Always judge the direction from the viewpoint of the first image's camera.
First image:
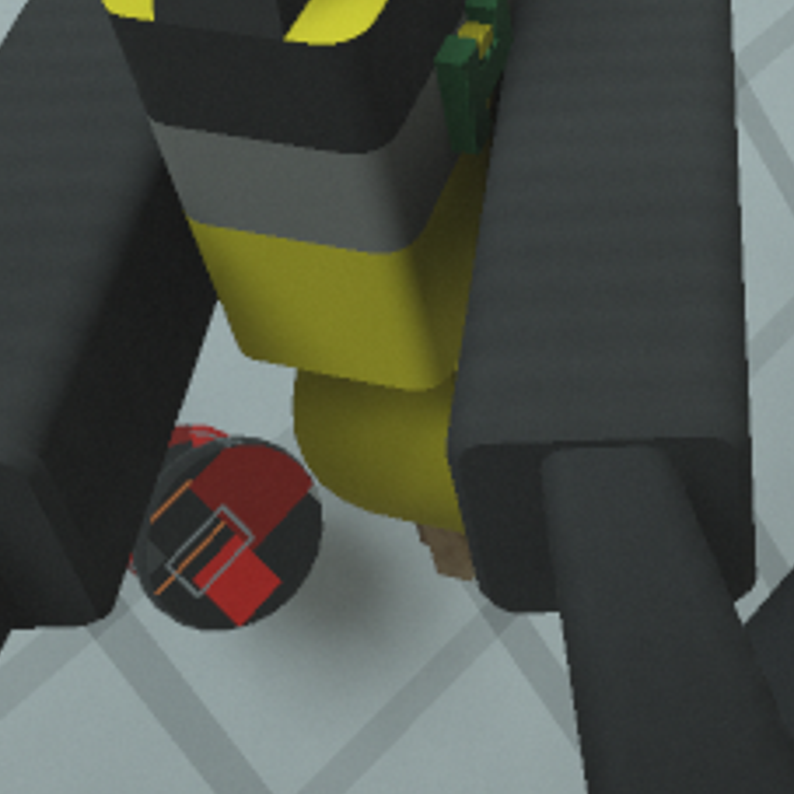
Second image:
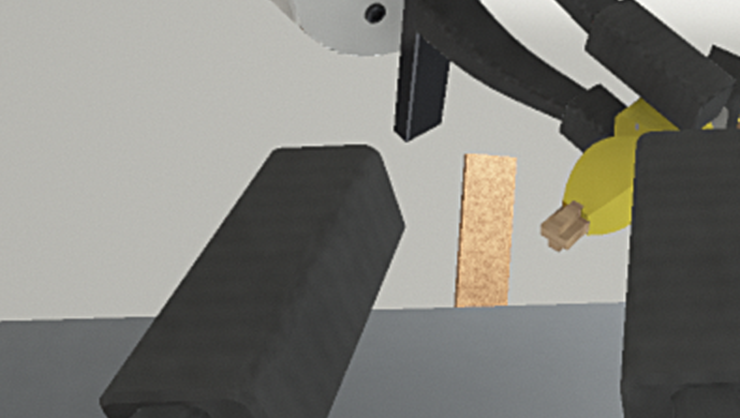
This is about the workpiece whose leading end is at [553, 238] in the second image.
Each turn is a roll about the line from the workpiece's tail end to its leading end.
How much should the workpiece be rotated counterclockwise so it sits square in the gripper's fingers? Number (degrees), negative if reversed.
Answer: 14
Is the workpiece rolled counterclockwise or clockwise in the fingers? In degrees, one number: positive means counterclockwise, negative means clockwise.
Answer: -14
